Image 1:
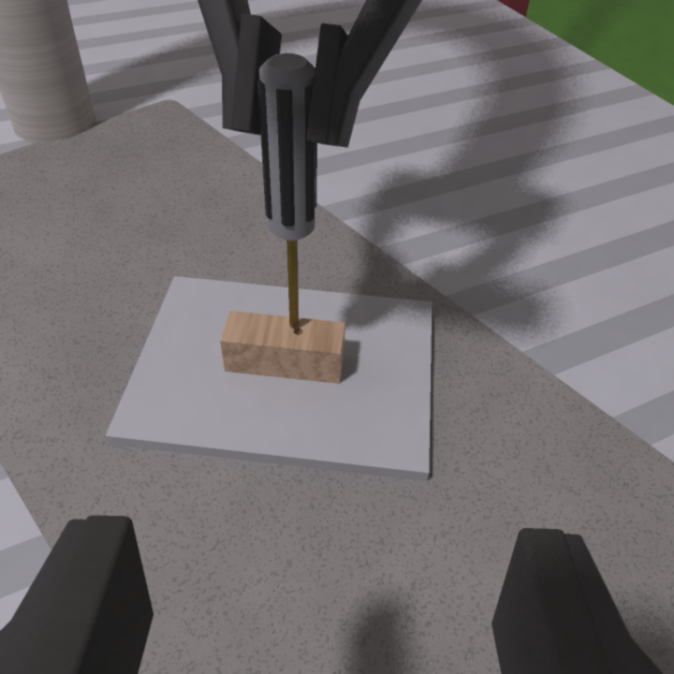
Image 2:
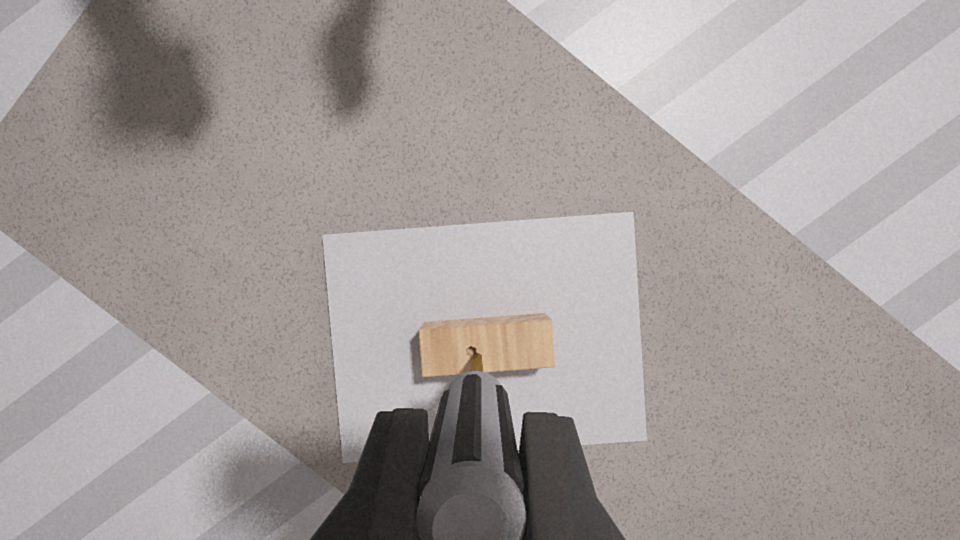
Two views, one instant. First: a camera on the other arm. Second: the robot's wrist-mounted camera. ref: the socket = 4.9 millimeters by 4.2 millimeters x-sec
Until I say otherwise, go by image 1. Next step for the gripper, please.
Turn the gripped hex driver 6° counterclockwise, as seen from its rear end. Shift the gripped hex driver 2 mm right and 3 mm to the near side. Then guide it straight in.
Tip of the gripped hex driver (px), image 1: [294, 325]
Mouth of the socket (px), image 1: [298, 331]
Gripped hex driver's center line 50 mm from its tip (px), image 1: [292, 239]
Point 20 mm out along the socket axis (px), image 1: [297, 300]
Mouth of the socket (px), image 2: [471, 351]
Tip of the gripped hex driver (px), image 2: [477, 357]
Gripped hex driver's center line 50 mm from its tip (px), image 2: [475, 394]
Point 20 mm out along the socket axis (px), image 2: [470, 363]
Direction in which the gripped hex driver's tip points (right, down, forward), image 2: [0.00, -0.05, 1.00]
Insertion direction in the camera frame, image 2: [0.00, -0.05, 1.00]
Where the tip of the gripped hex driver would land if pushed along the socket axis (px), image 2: [477, 356]
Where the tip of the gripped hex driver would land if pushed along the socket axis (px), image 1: [294, 327]
